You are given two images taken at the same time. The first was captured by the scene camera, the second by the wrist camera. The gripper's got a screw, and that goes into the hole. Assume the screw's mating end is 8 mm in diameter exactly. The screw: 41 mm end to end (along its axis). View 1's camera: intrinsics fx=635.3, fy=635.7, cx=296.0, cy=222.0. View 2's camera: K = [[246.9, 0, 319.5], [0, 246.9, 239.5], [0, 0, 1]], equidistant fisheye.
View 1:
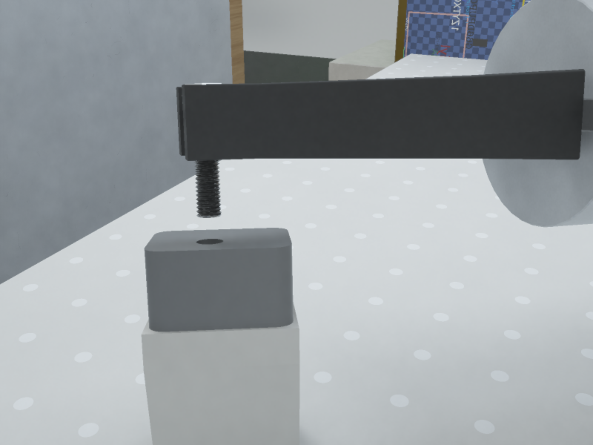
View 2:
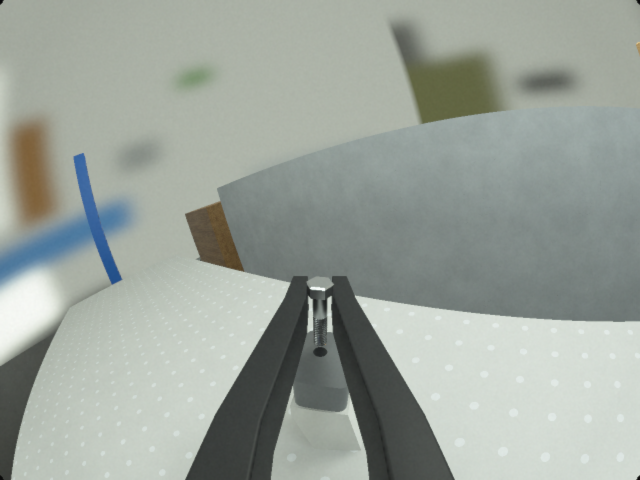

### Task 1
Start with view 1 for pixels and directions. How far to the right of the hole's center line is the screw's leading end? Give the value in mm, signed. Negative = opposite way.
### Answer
0.1
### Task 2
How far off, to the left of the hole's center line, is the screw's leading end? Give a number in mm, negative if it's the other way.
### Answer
-0.1
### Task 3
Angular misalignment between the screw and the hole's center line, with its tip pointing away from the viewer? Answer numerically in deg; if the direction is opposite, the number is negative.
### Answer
0
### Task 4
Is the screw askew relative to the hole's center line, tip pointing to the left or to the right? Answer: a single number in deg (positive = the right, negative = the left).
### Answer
0
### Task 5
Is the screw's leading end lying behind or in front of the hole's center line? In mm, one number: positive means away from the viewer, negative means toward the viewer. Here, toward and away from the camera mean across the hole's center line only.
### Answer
0.0
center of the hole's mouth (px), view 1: [209, 241]
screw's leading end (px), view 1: [209, 215]
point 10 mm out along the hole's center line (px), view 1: [208, 210]
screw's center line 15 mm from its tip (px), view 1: [207, 168]
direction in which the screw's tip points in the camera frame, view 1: [0.02, 0.98, 0.18]
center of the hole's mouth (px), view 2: [320, 351]
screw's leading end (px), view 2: [320, 342]
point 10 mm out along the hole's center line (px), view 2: [320, 339]
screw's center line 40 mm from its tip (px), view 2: [319, 282]
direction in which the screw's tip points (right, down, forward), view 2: [0.00, 0.94, 0.33]
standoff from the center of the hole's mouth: 8.2 mm
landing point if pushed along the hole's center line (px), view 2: [320, 352]
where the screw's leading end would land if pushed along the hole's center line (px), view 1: [210, 241]
